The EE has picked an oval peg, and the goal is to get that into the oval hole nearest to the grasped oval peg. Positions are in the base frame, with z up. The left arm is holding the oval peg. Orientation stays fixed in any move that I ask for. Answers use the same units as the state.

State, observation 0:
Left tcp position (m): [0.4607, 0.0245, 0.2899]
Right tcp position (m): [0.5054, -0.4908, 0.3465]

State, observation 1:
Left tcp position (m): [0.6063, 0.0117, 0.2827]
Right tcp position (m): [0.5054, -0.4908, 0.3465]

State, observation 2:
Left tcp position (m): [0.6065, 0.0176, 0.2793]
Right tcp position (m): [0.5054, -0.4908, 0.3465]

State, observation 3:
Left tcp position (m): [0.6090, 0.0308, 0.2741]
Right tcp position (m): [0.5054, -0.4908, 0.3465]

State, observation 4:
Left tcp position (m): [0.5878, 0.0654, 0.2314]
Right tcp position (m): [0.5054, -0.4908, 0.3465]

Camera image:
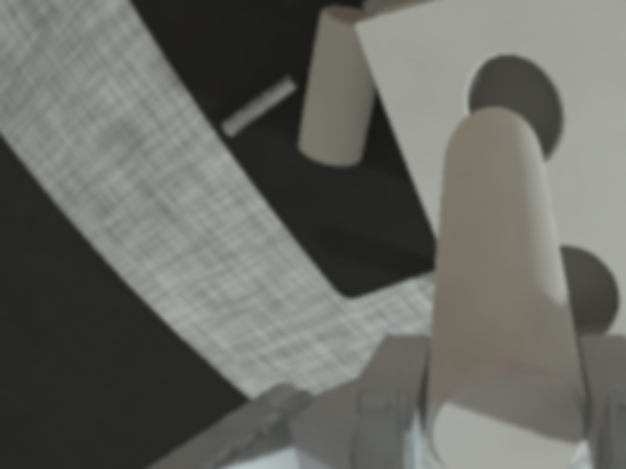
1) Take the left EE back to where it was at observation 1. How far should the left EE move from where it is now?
[0.0185, -0.0537, 0.0513]

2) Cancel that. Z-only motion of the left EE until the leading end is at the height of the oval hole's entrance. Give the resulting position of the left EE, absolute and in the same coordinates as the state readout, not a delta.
[0.5878, 0.0654, 0.1939]
